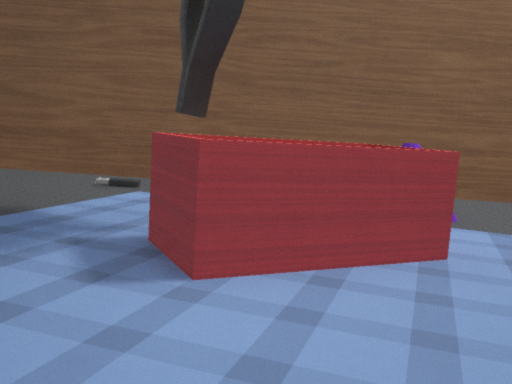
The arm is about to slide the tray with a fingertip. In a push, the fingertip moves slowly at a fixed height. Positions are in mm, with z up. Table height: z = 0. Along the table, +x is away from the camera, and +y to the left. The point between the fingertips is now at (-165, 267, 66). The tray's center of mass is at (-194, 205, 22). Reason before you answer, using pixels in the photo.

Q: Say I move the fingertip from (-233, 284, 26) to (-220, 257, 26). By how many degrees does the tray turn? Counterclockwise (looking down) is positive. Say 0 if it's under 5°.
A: Center of mass: (300, 207)
Path: (127, 201) to (192, 201)
The line of the push goes through the center of mass.
That leaves almost no lever to turn it.
Answer: 0
